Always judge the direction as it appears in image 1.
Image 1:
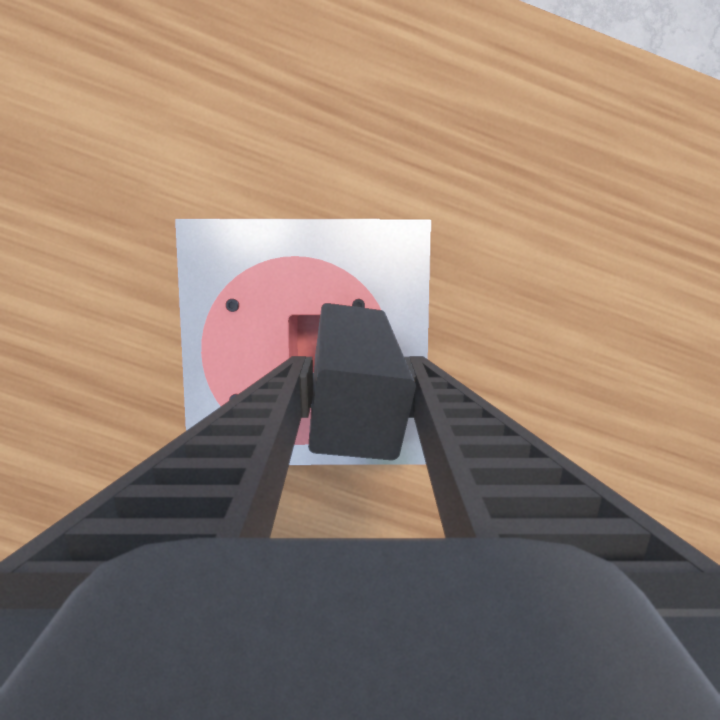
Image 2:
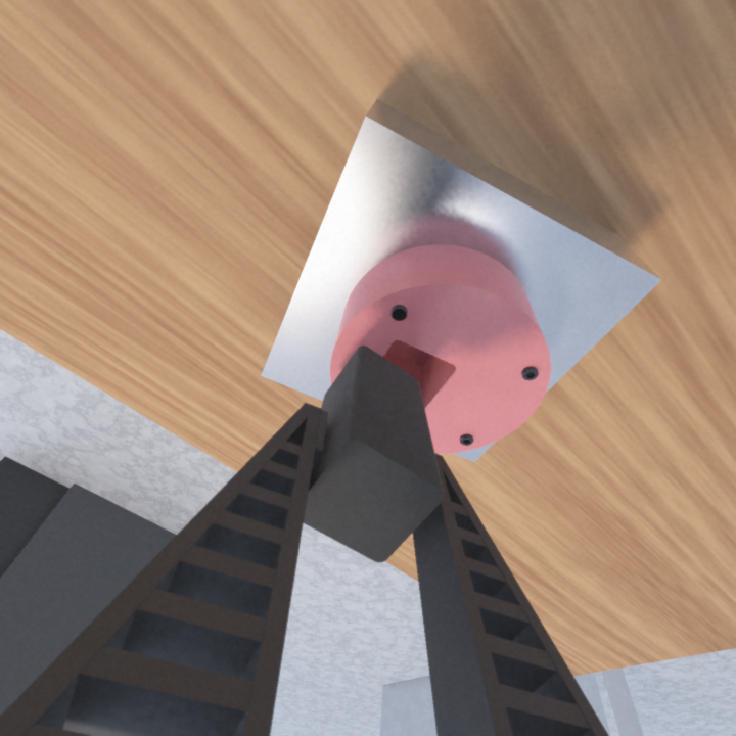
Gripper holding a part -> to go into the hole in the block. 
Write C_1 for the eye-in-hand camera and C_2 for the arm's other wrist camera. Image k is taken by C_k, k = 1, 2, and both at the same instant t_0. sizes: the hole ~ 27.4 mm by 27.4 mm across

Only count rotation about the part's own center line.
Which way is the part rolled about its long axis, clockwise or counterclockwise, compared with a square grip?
Clockwise
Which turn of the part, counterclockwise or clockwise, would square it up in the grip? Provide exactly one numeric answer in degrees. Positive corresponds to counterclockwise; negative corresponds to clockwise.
9
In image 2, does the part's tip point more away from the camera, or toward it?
Away
